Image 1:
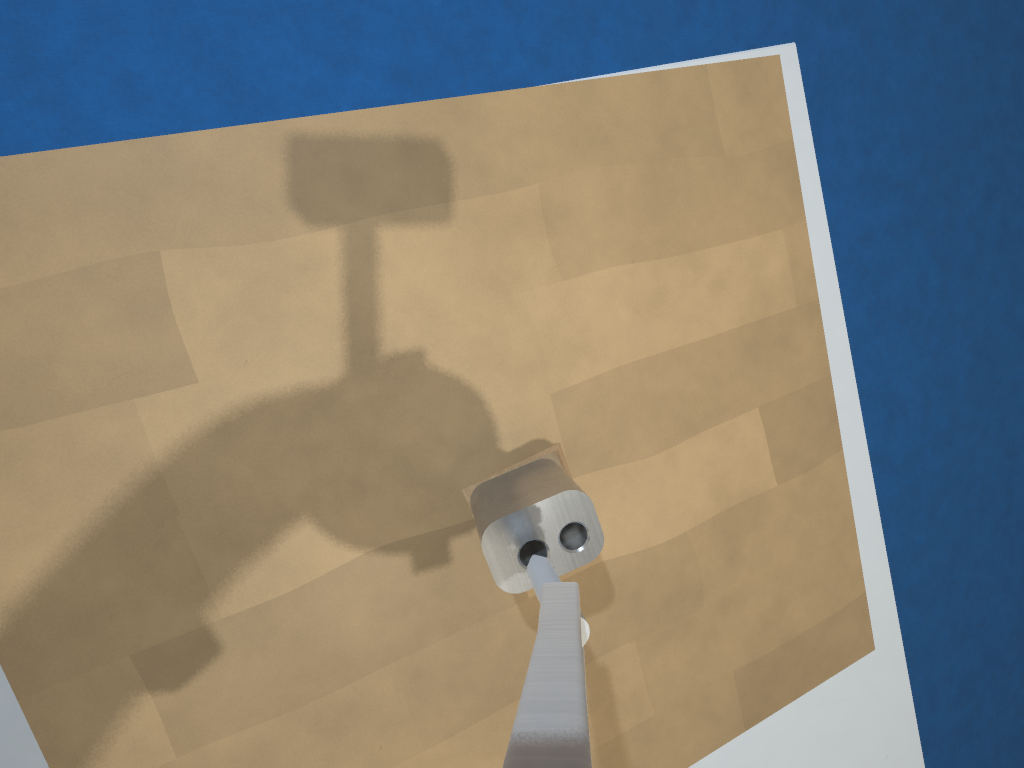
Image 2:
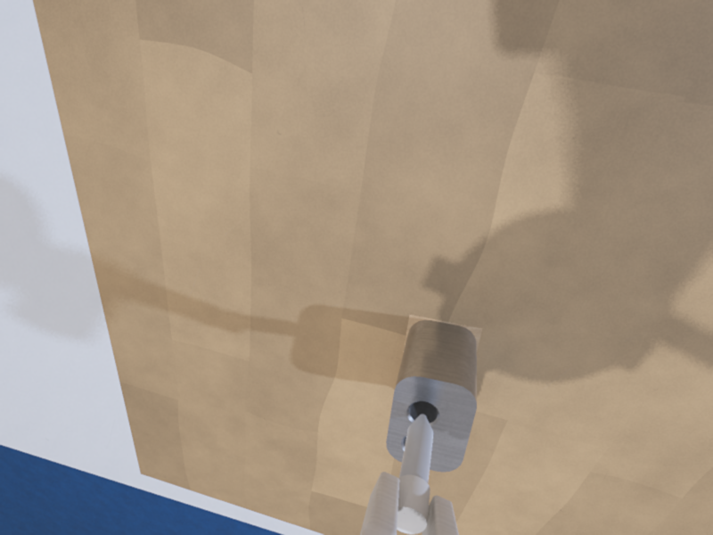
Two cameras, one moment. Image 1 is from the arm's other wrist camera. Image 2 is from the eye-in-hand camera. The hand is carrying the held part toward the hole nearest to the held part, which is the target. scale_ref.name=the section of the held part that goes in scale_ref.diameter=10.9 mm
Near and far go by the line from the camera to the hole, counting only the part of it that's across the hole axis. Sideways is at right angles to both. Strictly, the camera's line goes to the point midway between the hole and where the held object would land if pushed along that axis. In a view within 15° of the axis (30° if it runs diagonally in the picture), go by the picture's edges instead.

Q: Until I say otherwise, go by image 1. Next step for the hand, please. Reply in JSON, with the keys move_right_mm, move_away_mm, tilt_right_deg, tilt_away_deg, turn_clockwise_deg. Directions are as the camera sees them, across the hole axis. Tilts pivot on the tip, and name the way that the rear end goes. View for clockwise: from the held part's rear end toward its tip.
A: {"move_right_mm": 0.4, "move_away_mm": 0.1, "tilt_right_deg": 0, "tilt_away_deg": 0, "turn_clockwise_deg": 0}
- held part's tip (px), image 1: (534, 557)
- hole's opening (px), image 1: (534, 555)
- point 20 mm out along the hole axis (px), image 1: (545, 578)
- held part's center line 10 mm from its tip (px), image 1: (539, 569)
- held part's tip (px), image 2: (422, 416)
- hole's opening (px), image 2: (423, 414)
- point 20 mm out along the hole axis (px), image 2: (418, 447)
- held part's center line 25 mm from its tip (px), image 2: (416, 459)
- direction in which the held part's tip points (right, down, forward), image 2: [0.23, -0.41, 0.88]
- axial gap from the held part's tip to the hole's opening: 2 mm
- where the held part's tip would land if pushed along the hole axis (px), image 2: (423, 413)
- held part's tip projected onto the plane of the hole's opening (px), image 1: (533, 555)
